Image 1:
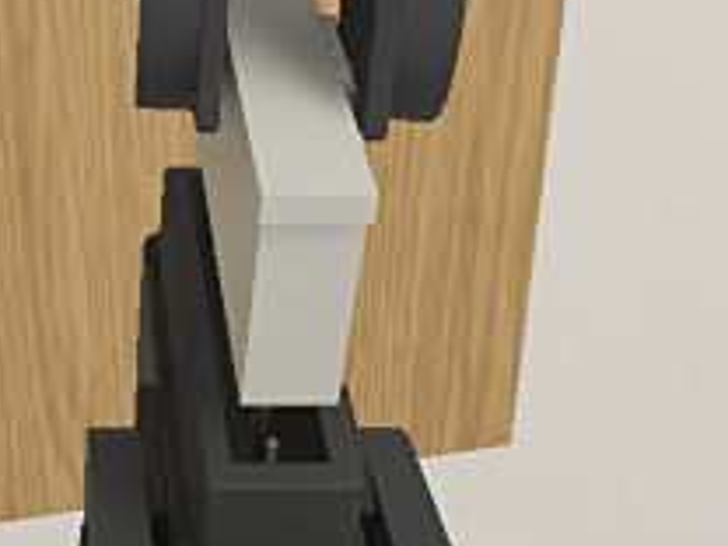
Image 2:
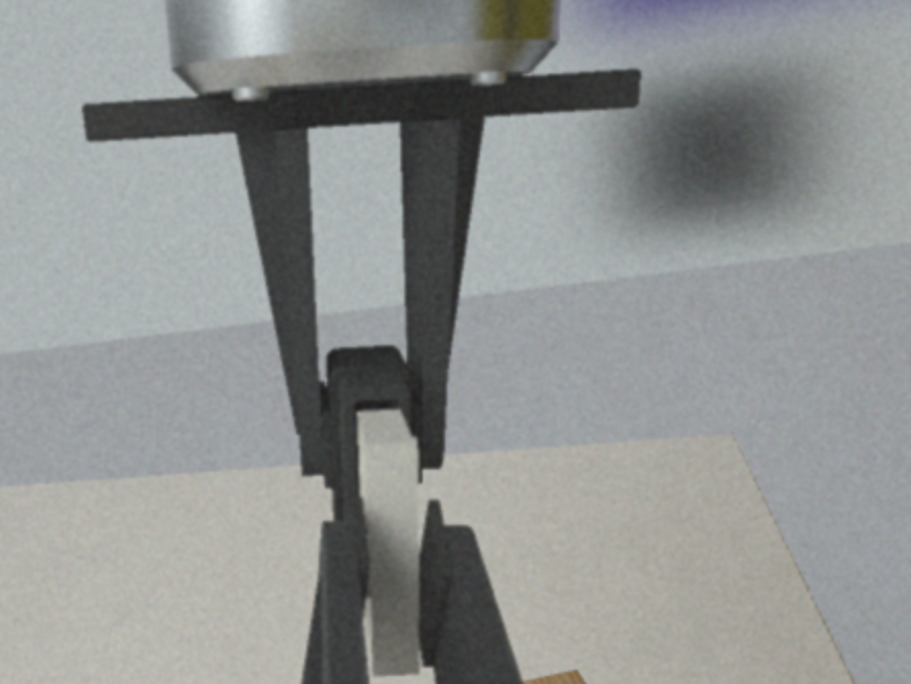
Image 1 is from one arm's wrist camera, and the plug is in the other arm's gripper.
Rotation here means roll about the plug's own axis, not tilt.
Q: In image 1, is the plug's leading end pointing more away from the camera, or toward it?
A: away
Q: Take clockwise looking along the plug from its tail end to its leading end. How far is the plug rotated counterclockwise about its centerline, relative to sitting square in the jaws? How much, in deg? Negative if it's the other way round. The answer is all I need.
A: 5
